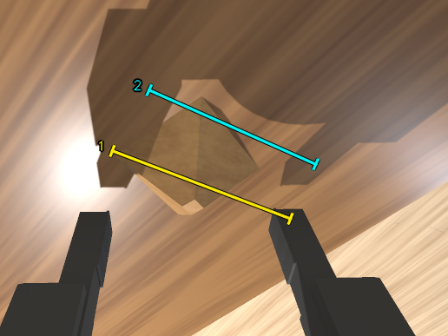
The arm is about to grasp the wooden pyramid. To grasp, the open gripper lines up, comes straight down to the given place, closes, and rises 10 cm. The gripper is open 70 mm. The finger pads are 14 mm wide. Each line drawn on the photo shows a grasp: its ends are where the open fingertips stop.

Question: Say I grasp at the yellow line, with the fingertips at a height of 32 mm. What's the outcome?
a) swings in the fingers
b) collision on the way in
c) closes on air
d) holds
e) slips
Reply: c
